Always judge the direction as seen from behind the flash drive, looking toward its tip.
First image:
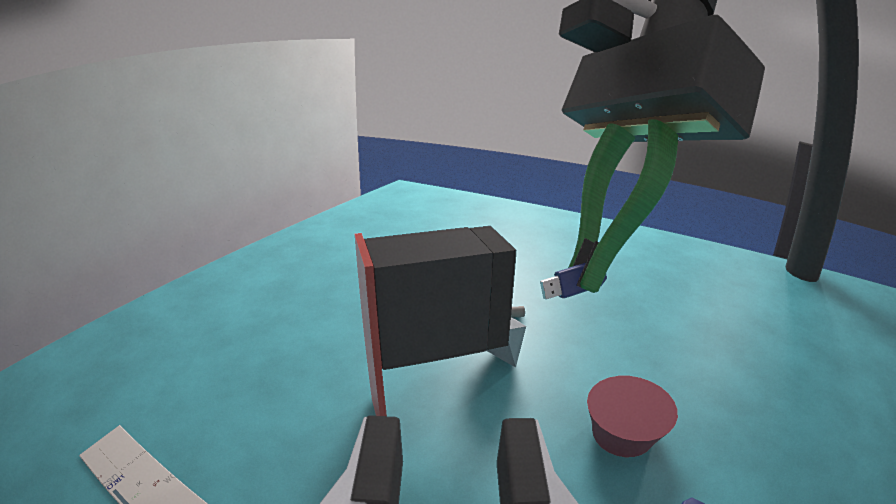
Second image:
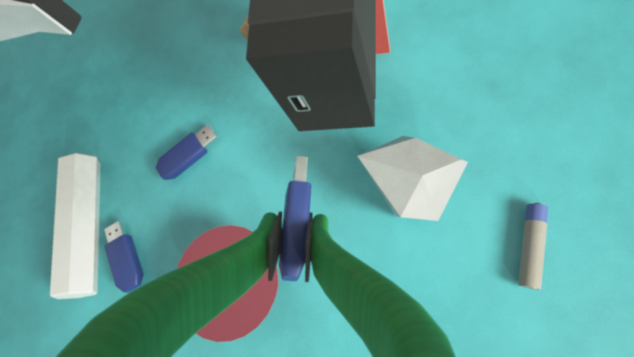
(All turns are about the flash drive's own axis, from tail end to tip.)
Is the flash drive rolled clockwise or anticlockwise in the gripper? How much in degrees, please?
Clockwise, 9 degrees
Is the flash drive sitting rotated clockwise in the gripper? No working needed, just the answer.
Yes
